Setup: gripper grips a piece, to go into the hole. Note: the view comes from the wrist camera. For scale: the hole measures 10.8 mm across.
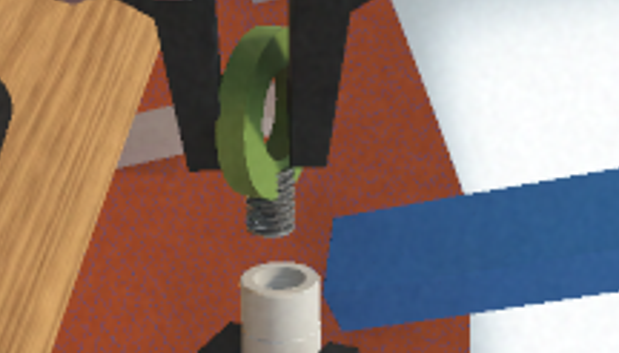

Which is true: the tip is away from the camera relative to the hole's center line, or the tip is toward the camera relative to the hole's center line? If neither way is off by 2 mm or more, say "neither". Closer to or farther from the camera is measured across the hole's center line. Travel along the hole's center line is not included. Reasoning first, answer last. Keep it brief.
Tip at (270, 228), hole at (279, 277)
Gap along the axis ≈ 10.5 mm
Pushed straight in, it lands at (271, 276)
Its miss has a component of 1.5 px away from the camera
Scale that way ≈ 2.08 px/mm
Offset = 1.5 / 2.08 = 0.7 mm
=> neither
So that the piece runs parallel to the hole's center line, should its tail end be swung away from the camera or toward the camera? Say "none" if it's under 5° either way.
none
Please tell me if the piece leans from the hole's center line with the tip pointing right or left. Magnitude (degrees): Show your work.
Tip at (270, 228)
30 mm back along its center line: (269, 82)
If it were straight, that would be at (265, 82)
The difference has a component of 3.5 px right
At about 5.27 px/mm, that's 3.5 / 5.27 = 0.7 mm
Its tail end leans asin(0.7 / 30) = 1° that way, so its tip points left
=> left, 1°
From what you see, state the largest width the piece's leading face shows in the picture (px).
48 px
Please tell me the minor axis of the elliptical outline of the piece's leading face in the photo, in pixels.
18 px
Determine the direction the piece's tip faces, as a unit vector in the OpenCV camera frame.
[0.01, 0.93, 0.37]
